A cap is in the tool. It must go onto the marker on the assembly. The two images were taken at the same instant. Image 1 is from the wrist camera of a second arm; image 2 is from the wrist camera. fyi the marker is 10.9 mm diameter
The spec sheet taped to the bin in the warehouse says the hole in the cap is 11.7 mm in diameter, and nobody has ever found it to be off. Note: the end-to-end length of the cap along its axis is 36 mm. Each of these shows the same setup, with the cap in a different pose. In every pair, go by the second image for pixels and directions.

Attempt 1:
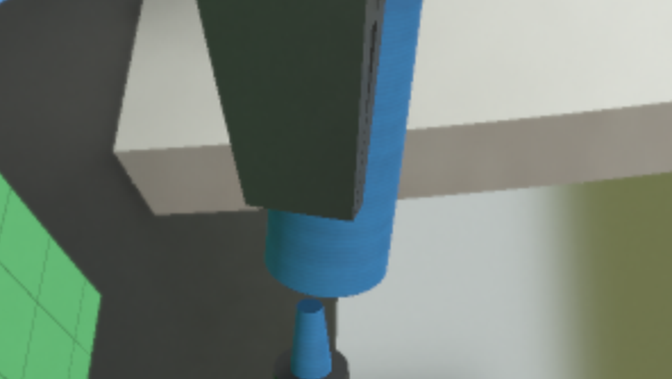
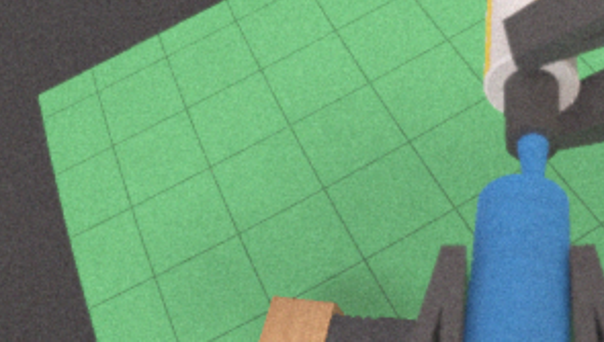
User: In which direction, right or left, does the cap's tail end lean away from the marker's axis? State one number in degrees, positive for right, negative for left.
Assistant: -2.2
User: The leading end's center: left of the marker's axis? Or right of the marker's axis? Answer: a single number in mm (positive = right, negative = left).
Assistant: -1.8

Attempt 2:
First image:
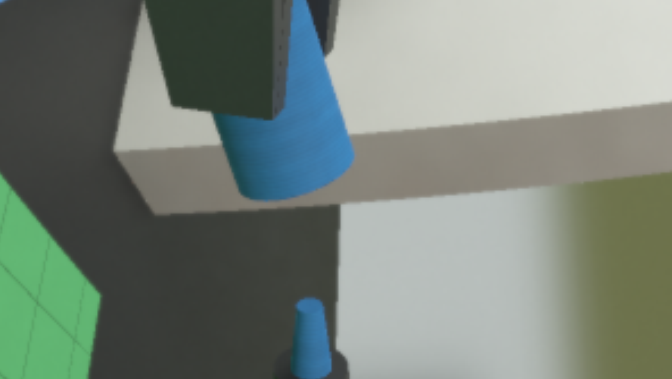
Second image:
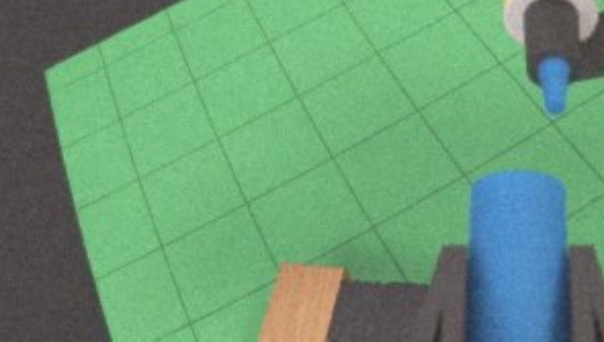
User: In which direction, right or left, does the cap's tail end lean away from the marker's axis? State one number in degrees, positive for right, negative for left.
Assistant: -0.7
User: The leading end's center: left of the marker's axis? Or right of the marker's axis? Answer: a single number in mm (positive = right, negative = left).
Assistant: -6.6

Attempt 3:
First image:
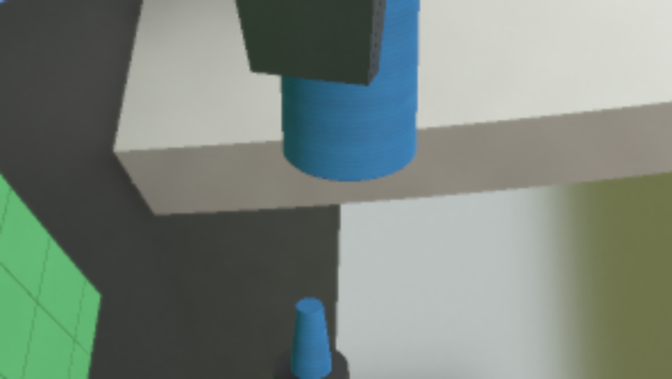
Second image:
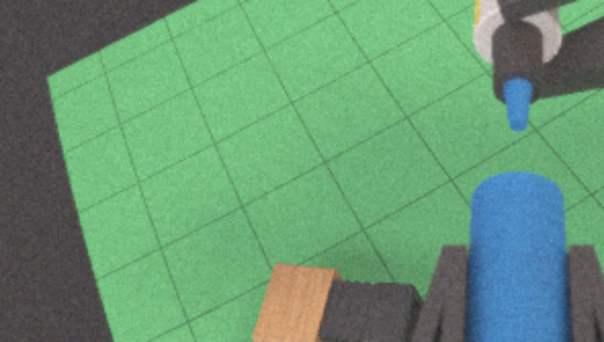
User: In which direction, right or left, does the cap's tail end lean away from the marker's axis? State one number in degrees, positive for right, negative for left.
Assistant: 0.0
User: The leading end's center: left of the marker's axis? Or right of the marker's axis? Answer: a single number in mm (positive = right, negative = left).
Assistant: -0.1

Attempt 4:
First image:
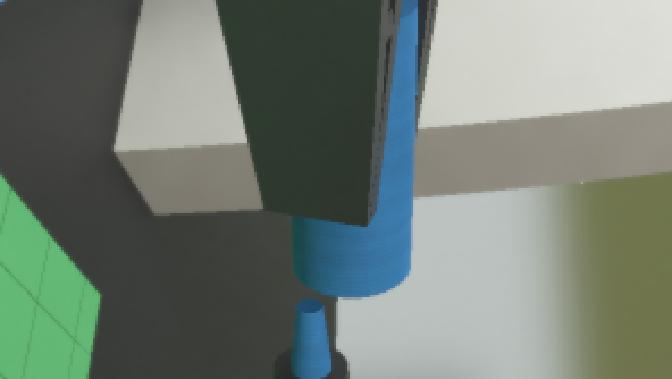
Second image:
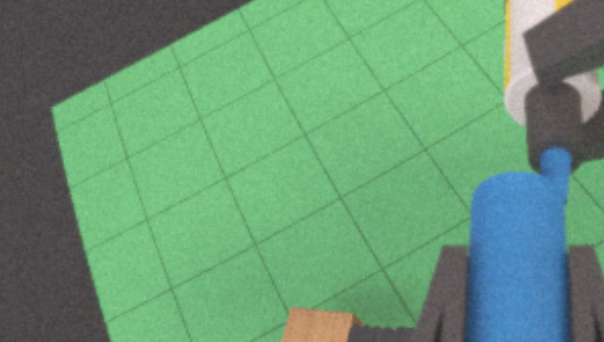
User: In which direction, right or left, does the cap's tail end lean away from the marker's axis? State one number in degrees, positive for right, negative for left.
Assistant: 0.0
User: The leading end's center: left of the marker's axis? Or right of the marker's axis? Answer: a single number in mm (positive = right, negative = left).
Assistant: -6.6
